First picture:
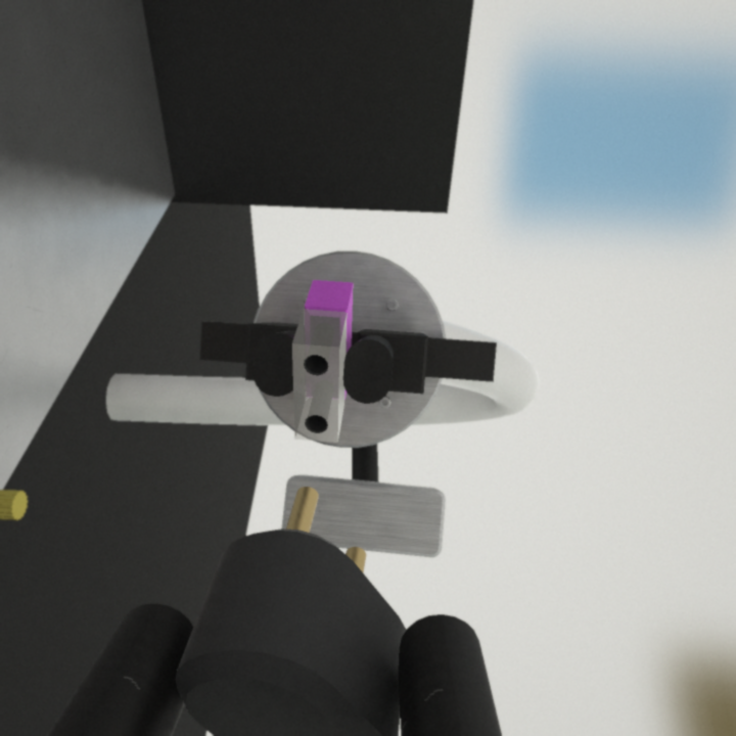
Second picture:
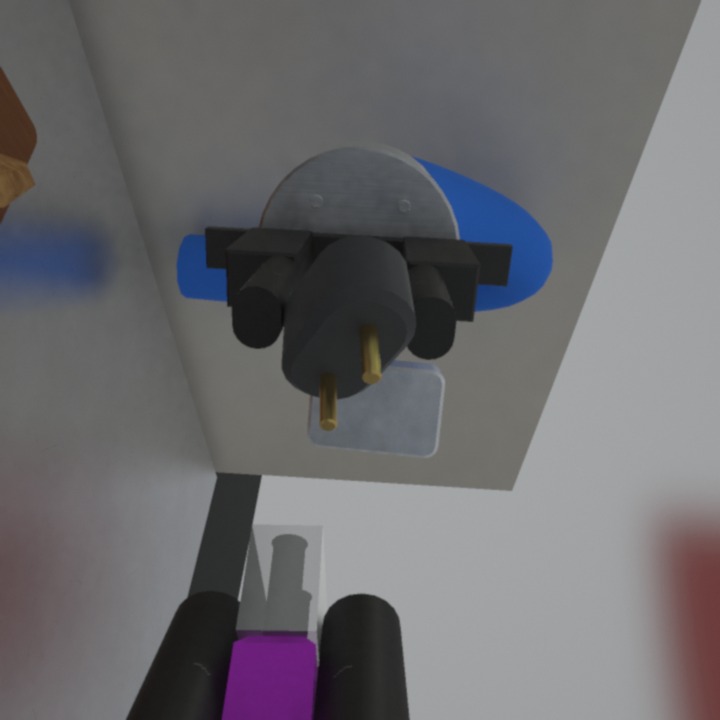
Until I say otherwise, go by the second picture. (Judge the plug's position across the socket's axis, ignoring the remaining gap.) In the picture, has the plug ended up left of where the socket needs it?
No
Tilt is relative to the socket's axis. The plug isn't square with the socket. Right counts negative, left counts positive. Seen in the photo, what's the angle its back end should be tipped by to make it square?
-3°
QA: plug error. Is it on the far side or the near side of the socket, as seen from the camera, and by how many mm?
Near side, 1.2 mm
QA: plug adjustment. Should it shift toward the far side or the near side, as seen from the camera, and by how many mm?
Far side, 1.2 mm
